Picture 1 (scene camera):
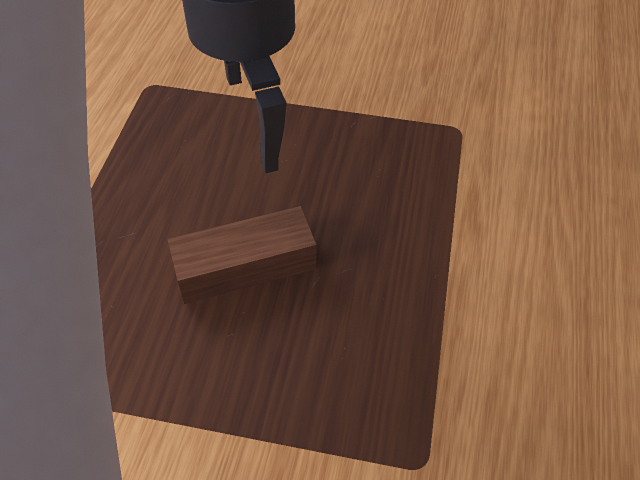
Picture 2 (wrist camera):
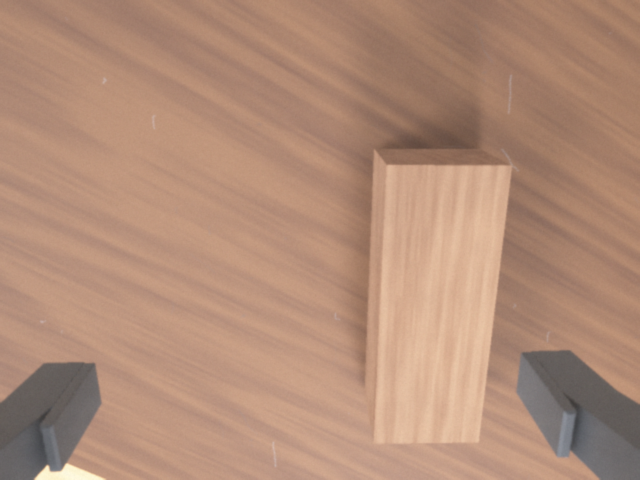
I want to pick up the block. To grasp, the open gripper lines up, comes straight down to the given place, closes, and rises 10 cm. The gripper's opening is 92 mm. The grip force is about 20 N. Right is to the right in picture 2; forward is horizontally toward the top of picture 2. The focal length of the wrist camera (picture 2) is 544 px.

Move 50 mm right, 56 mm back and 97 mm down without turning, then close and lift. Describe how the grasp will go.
It's held firmly, and lifts cleanly.

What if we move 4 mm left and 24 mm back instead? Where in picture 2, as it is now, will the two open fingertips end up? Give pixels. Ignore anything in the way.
[95, 473] and [488, 462]

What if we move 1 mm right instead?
[104, 382] and [522, 371]

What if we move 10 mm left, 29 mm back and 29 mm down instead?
[115, 413] and [435, 404]

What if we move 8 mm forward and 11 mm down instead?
[111, 328] and [504, 319]
